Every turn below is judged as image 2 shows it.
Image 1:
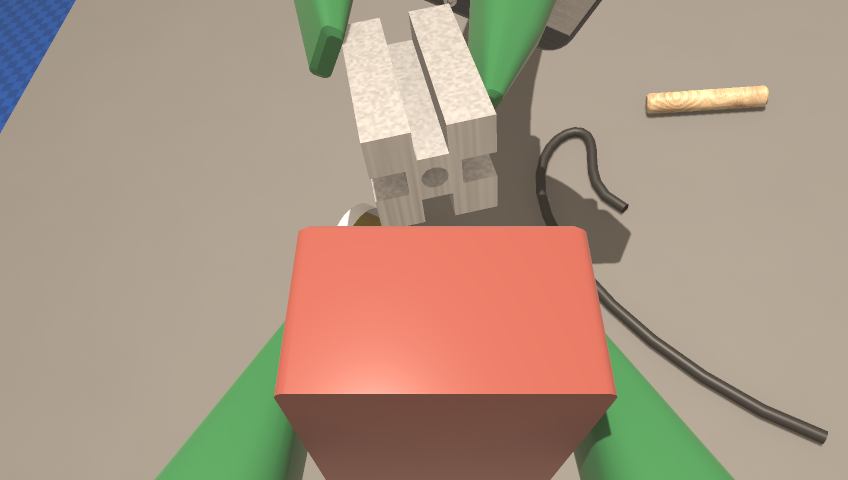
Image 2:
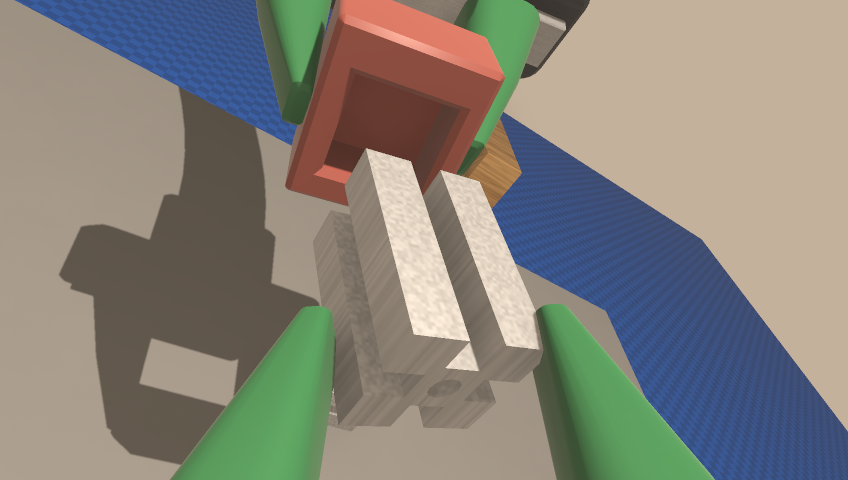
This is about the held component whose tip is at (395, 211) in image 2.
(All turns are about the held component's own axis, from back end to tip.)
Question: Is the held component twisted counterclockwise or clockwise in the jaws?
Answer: Clockwise
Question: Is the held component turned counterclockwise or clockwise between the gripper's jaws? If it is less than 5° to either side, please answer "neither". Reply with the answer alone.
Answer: Clockwise
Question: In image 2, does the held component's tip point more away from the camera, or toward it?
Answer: Away
